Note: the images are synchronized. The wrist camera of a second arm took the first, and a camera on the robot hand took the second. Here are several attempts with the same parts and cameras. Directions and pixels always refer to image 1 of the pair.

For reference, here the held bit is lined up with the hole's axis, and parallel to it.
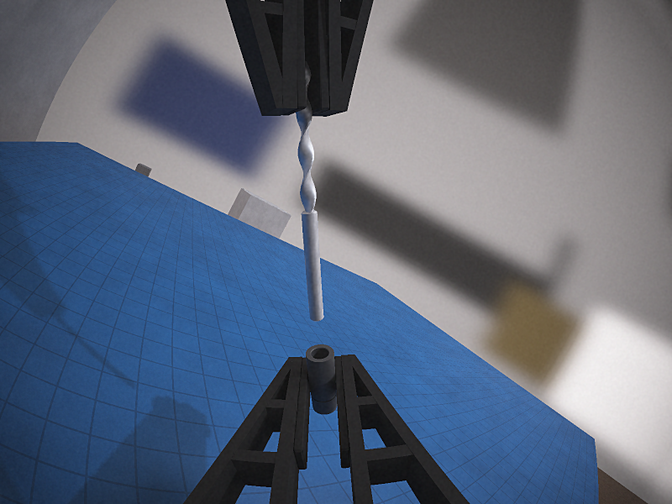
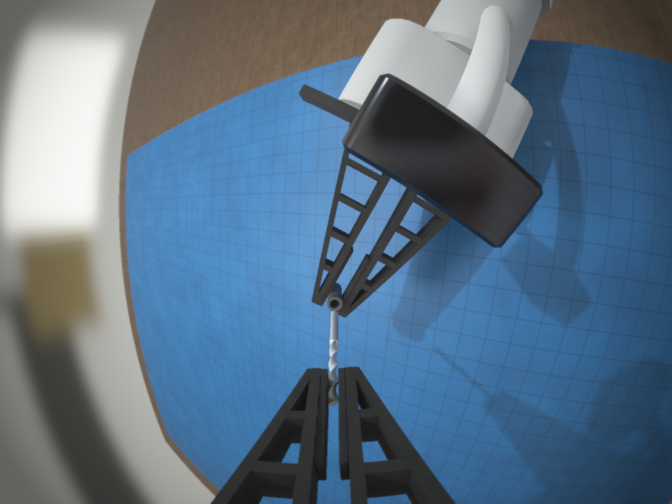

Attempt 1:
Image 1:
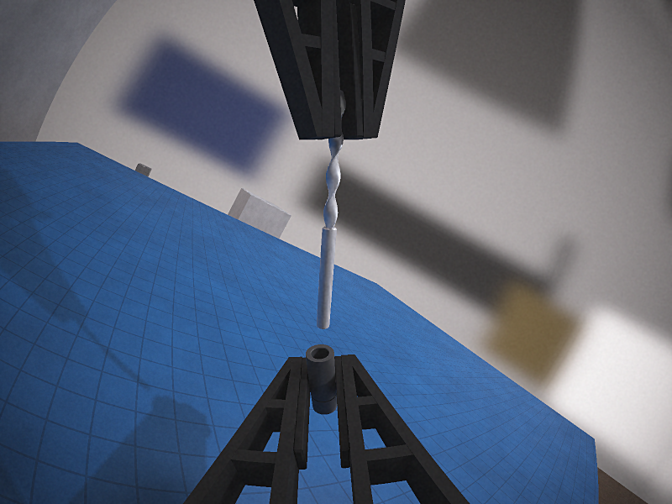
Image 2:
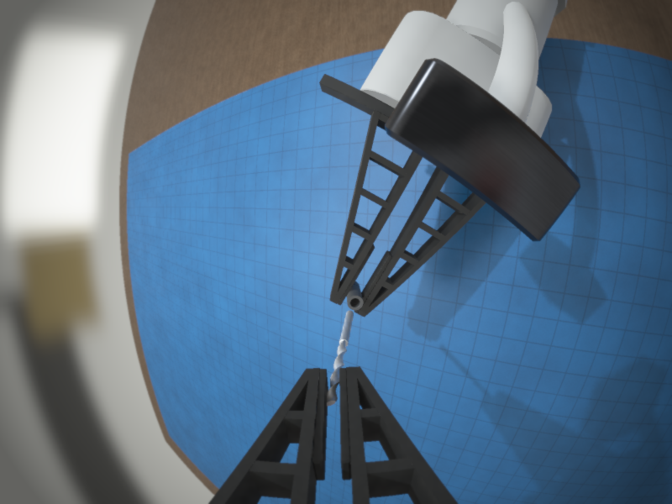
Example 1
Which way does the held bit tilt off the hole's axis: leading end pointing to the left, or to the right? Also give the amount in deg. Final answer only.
Left, 6.8°
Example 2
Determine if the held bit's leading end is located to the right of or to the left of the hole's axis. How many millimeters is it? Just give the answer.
Right, 1.5 mm
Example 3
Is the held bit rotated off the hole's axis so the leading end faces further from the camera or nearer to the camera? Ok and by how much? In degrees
Nearer, 3.6°
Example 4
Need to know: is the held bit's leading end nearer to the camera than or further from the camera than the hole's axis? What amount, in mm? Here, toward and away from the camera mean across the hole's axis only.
Further, 3.7 mm
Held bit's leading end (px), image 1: (322, 326)
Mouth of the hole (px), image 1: (319, 352)
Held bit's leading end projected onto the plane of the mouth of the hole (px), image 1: (324, 344)
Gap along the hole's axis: 6.6 mm
